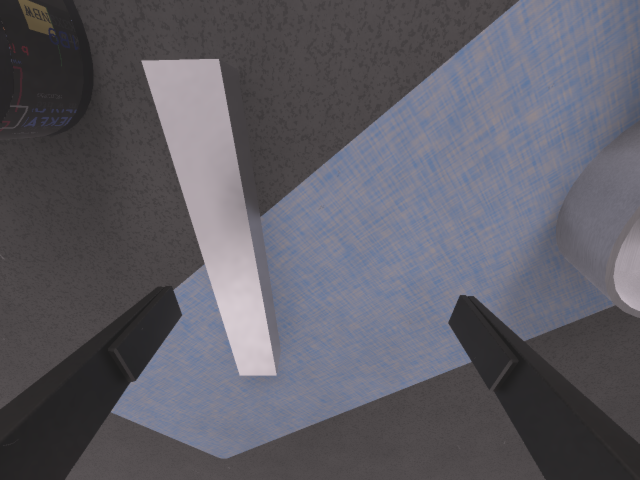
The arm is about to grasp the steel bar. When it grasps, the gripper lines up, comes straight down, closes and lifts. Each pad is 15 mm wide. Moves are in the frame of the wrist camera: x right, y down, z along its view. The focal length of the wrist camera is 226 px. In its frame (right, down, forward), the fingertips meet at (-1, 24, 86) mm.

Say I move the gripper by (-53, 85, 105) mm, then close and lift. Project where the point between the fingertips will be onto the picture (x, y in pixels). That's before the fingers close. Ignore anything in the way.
(256, 370)

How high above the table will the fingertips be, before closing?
7 mm

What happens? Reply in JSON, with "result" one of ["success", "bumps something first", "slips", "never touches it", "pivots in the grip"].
{"result": "never touches it"}

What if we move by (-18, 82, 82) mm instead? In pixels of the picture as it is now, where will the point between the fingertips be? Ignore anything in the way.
(293, 383)

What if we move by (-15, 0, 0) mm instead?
(276, 304)

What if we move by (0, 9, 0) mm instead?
(316, 328)

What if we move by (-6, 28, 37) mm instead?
(305, 336)

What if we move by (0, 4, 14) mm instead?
(316, 304)

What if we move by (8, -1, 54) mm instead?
(330, 278)

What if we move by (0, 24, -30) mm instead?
(314, 436)

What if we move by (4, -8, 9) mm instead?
(325, 280)
